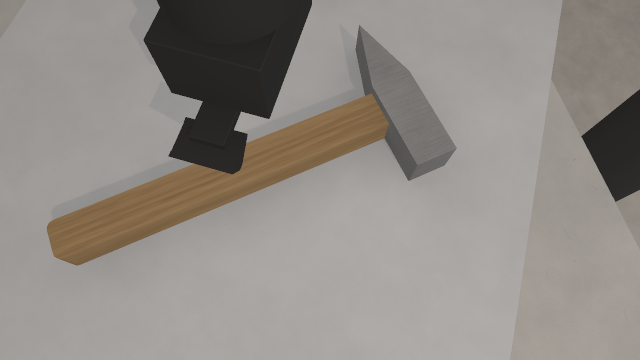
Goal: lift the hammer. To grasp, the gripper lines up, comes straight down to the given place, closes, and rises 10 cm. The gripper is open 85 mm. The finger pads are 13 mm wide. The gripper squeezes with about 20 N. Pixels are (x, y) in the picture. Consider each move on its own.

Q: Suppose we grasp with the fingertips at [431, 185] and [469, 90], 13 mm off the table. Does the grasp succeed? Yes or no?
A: No

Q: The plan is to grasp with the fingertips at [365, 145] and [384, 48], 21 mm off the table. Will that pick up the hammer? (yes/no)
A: no
